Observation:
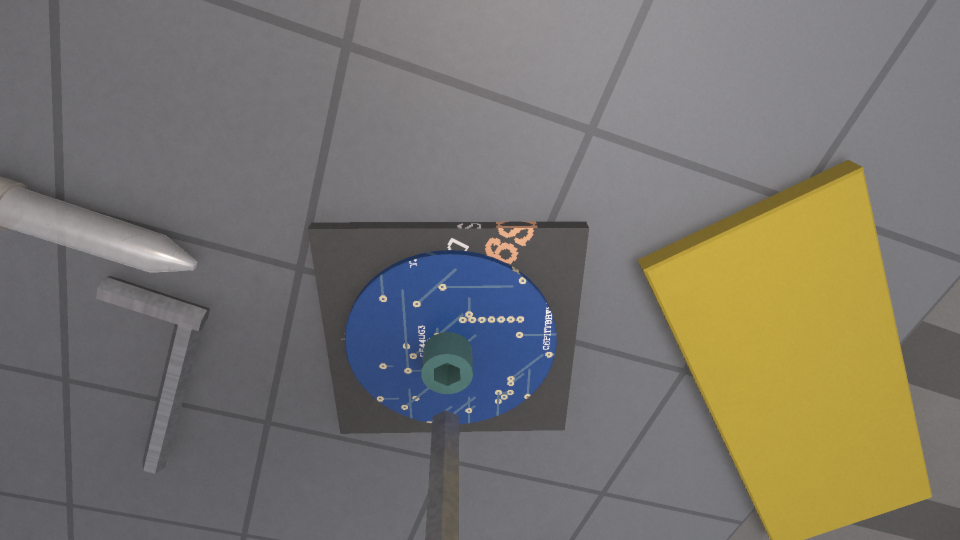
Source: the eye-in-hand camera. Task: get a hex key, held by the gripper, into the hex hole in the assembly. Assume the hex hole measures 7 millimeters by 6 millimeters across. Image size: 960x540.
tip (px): (445, 420)
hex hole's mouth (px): (447, 374)
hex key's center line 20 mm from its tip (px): (443, 504)
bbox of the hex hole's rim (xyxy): [433, 363, 460, 385]
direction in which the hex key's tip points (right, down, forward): [-0.03, -0.49, 0.87]
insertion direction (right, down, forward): [-0.03, -0.49, 0.87]
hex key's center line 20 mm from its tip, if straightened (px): (443, 504)
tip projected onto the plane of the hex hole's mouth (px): (447, 372)
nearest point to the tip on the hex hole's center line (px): (445, 422)
